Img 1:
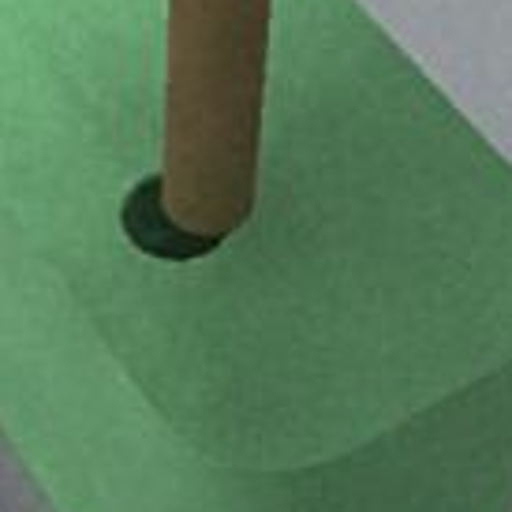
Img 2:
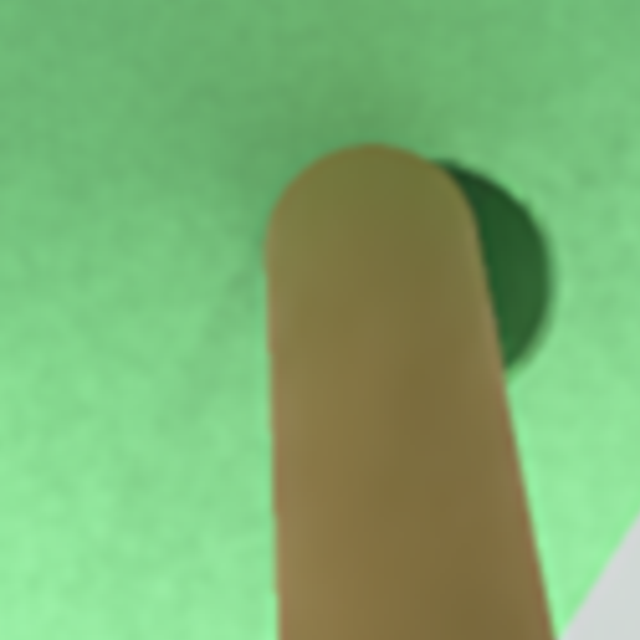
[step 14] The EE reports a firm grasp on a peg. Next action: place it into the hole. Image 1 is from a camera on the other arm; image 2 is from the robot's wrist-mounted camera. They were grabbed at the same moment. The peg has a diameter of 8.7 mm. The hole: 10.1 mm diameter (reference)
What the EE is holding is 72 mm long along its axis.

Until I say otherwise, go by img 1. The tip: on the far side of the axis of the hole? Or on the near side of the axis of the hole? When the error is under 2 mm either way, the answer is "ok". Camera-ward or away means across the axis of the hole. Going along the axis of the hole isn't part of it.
ok
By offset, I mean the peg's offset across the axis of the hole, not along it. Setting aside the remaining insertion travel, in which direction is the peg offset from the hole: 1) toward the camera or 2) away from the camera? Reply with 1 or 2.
2
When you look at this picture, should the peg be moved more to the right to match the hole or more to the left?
left
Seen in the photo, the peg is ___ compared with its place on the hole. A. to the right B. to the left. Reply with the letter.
A
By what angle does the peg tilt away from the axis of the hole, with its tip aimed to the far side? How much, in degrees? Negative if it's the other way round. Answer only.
-1
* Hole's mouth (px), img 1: [176, 214]
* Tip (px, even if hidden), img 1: [208, 201]
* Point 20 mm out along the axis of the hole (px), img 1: [180, 74]
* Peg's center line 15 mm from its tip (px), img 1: [214, 96]
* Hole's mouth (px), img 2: [431, 288]
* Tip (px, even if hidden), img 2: [369, 246]
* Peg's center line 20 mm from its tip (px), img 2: [390, 424]
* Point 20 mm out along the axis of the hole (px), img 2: [471, 470]
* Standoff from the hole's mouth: 0.2 mm
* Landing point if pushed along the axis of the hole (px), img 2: [369, 244]
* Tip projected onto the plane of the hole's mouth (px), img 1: [207, 203]
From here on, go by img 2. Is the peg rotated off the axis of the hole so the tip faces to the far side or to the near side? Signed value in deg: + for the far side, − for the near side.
0
